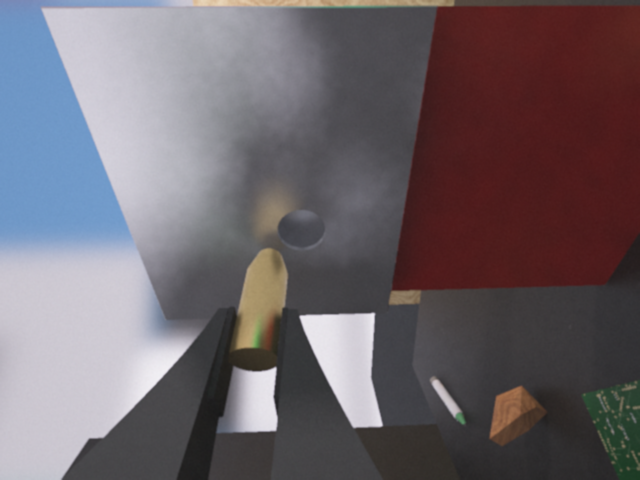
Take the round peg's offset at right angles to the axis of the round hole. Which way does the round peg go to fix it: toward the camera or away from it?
Toward the camera, 10.6 mm.
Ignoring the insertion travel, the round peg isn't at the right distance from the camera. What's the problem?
It's too far from the camera.
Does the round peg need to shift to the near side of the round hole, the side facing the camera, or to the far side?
near
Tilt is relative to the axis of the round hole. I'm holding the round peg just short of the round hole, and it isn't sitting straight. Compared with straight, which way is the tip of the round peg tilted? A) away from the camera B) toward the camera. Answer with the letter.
B
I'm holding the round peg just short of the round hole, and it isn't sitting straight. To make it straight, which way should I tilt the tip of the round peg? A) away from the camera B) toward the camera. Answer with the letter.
A
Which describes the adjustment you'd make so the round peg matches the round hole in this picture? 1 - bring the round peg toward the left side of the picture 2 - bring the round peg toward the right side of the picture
2
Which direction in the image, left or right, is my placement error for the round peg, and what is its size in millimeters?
Left, 12.2 mm
